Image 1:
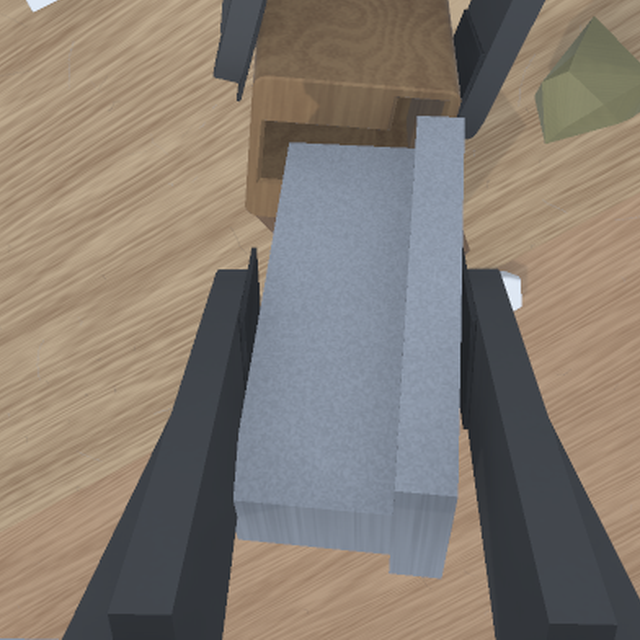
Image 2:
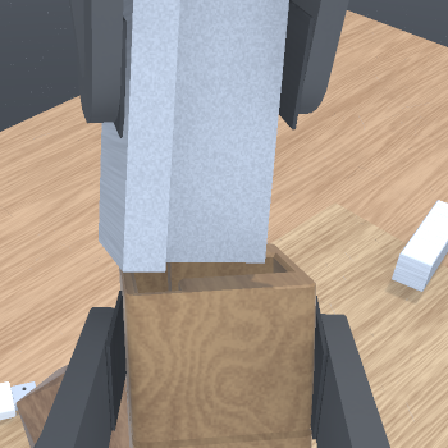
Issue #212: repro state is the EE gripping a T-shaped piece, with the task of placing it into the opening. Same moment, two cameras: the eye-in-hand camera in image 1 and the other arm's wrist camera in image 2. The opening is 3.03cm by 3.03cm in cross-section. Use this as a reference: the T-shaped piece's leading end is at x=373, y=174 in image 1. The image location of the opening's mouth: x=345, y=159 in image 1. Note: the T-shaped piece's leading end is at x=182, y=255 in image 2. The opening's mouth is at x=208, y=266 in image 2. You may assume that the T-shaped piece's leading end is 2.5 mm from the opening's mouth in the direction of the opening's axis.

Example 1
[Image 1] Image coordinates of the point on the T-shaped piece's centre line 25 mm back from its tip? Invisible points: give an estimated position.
x=362, y=286
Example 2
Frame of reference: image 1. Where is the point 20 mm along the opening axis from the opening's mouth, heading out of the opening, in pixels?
x=346, y=244
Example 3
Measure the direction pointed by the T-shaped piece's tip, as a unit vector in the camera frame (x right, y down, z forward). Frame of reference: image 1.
[0.12, -0.79, 0.60]
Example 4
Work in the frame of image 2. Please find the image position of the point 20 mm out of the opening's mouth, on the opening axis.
x=206, y=166
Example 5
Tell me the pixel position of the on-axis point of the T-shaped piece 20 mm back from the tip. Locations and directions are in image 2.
x=188, y=154
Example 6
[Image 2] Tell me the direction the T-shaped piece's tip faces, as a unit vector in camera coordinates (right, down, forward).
[-0.05, 0.96, 0.28]
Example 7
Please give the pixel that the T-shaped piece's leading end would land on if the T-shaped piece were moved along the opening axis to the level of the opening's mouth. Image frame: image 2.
x=182, y=267
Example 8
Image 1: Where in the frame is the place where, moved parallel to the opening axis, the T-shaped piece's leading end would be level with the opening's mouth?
x=373, y=164
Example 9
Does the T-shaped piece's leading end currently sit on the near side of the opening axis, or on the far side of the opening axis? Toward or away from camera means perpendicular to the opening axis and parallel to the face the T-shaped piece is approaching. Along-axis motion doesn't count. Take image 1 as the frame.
Far side
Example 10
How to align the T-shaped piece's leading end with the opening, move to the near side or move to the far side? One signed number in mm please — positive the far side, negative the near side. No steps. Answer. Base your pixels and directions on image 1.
-1.5
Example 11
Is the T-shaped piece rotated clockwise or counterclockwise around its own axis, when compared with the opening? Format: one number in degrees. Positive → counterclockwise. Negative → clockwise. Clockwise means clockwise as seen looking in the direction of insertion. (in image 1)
8
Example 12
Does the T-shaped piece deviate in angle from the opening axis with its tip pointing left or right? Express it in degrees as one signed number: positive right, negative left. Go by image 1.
6
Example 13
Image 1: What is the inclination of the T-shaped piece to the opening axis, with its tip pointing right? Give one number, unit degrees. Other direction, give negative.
6
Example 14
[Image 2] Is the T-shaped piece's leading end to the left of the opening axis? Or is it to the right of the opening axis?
Left
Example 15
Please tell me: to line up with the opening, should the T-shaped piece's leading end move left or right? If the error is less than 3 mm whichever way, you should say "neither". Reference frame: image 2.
Right
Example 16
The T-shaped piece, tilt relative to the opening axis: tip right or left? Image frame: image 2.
Left
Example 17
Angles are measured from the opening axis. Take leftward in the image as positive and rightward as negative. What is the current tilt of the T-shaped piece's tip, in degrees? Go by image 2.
5°
